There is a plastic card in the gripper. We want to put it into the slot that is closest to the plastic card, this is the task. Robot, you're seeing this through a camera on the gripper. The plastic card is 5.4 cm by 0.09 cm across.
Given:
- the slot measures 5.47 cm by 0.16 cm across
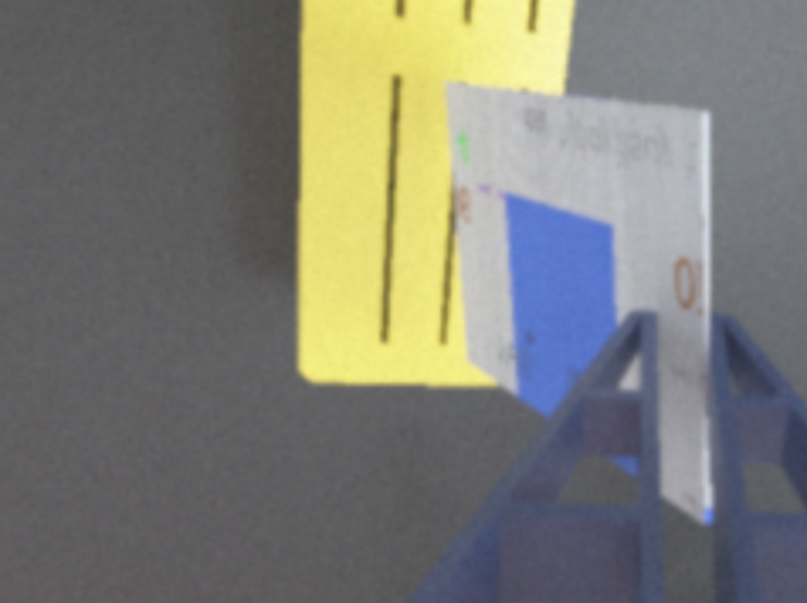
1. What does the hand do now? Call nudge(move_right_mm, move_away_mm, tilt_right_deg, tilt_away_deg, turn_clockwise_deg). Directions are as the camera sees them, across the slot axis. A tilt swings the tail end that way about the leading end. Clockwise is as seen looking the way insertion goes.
nudge(-0.8, 1.0, -18, 7, 6)
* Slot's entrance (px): (452, 221)
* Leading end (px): (458, 227)
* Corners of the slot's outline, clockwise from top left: (457, 85), (466, 86), (447, 342), (439, 342)
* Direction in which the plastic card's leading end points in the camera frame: [-0.52, -0.26, 0.82]
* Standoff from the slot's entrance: 6.9 mm
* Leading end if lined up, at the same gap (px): (455, 233)
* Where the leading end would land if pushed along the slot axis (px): (455, 215)
